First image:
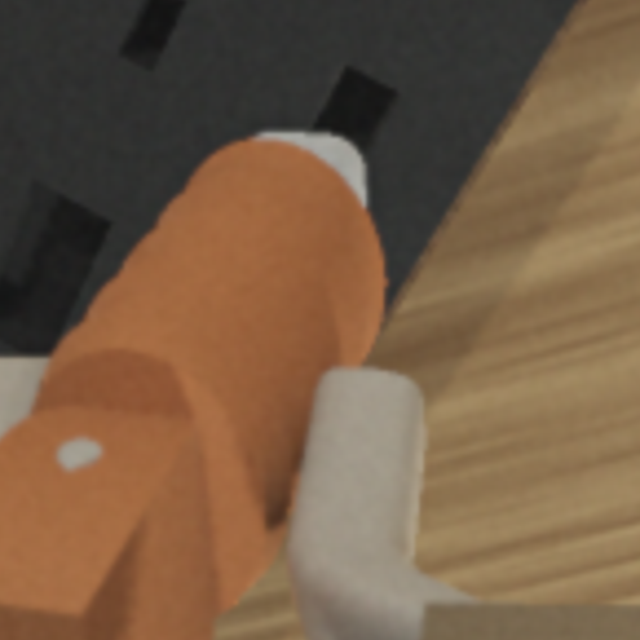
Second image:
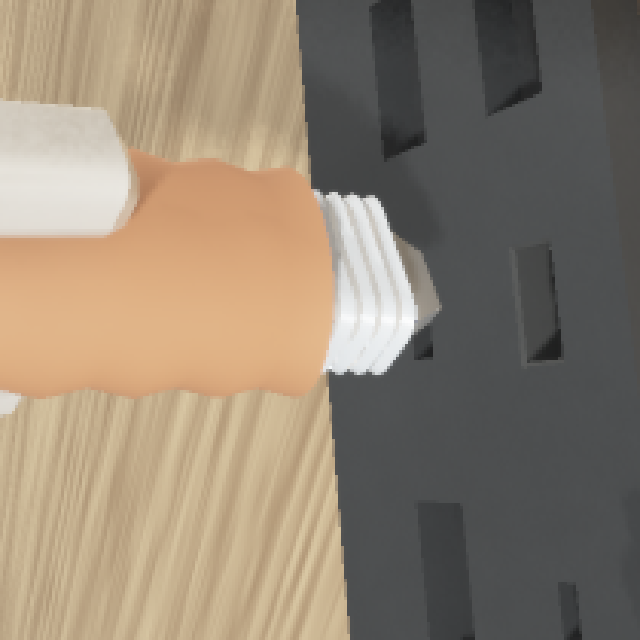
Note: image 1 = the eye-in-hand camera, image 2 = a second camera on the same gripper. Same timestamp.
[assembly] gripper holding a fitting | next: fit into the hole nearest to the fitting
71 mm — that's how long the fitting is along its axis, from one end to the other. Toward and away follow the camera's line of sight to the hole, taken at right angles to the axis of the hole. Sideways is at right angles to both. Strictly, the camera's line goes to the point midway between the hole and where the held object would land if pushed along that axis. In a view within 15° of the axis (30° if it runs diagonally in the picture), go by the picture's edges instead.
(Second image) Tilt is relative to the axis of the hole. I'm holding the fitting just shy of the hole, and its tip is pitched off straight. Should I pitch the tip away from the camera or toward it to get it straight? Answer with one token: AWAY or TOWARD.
AWAY

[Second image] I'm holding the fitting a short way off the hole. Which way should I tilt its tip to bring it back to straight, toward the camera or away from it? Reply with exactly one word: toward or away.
away

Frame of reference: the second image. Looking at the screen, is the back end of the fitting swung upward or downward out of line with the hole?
upward

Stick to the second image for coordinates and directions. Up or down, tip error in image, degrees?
Down 3.7°

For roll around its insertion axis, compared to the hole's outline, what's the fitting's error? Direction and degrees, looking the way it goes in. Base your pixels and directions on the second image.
Counterclockwise 28.8°

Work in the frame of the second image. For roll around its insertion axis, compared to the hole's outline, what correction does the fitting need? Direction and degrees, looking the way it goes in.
Clockwise 28.8°

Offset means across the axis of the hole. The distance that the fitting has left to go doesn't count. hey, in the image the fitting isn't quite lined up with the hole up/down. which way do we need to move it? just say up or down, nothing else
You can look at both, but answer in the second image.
down
